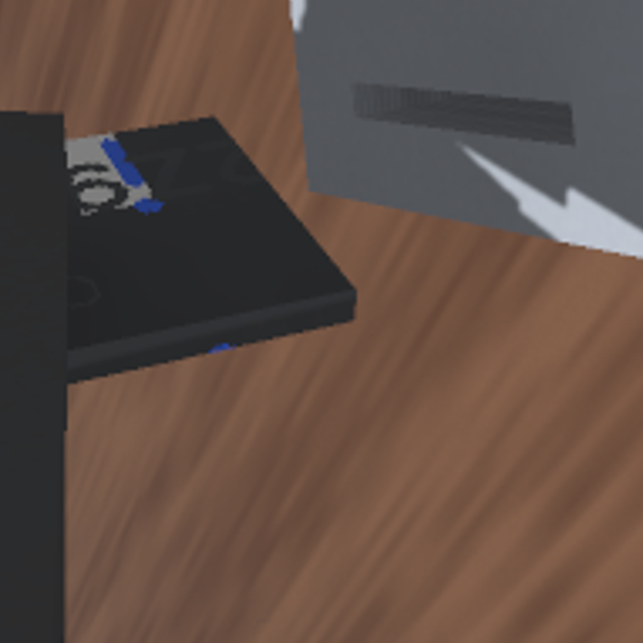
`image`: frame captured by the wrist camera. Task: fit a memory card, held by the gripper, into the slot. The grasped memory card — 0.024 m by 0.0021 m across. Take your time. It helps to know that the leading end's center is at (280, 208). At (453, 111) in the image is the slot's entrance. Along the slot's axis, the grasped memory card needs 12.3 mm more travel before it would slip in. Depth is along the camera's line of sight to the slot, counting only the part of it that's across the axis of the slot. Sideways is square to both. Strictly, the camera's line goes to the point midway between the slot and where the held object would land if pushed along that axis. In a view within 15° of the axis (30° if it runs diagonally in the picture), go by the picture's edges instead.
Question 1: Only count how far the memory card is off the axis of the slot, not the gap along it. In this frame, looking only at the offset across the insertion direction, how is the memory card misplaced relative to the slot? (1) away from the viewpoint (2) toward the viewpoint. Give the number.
1
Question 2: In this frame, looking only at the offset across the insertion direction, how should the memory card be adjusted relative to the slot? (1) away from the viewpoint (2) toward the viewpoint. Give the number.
2
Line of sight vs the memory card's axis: 69°
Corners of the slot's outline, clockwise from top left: (351, 81), (570, 103), (575, 146), (355, 117)
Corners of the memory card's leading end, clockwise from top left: (216, 115), (358, 288), (356, 320), (216, 142)
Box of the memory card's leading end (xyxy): [216, 115, 358, 320]
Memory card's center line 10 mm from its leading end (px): (136, 235)
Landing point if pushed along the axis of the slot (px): (427, 174)
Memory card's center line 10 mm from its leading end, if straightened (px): (147, 238)
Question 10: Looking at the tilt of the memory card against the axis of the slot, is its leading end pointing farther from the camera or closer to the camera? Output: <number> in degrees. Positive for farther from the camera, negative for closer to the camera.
-10
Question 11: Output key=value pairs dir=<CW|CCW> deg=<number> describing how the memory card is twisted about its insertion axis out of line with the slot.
dir=CW deg=19
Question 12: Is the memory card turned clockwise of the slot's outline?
Yes.
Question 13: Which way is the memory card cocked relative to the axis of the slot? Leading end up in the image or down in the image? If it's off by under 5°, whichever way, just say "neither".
neither
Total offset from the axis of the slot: 6 mm
